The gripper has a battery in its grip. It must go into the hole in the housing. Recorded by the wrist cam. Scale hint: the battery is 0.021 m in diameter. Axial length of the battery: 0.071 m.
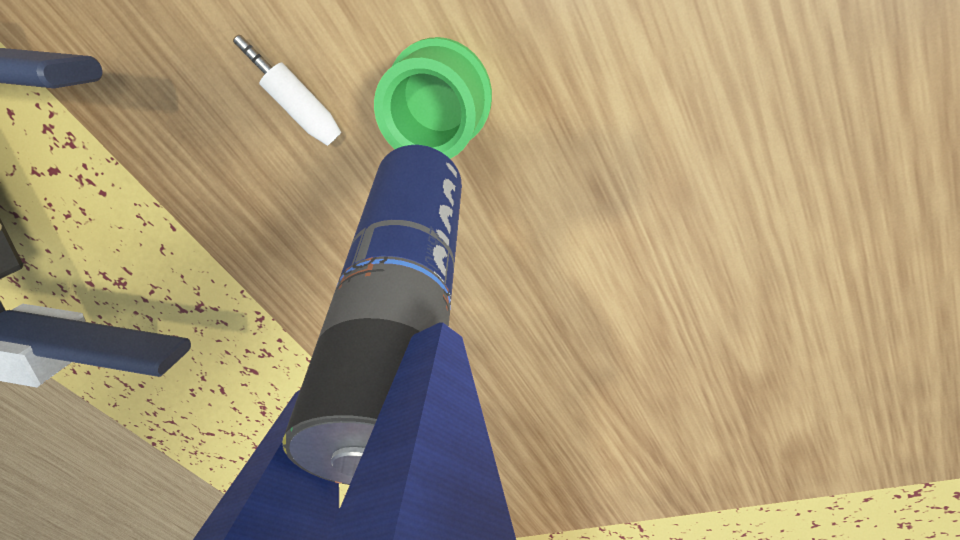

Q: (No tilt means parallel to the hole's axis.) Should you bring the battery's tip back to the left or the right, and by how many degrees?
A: The right, 7°

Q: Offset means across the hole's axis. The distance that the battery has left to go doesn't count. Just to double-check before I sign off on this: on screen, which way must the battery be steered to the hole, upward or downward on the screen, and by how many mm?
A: Upward, 7.7 mm

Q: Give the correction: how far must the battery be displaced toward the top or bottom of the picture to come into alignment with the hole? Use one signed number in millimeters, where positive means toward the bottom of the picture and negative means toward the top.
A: -7.7 mm

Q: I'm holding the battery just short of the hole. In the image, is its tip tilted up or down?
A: Up

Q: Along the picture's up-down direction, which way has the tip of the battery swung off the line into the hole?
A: Upward

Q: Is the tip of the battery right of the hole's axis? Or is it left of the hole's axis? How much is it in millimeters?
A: Right, 6.1 mm

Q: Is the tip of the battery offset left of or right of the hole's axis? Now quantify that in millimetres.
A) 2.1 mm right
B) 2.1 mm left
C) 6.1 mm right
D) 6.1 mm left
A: C
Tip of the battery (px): (419,182)
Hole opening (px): (424,113)
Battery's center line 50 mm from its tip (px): (384,342)
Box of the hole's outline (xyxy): [388, 75, 460, 149]
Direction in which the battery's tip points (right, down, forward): [0.02, -0.68, 0.73]
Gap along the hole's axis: 30.8 mm
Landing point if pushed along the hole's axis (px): (445,140)
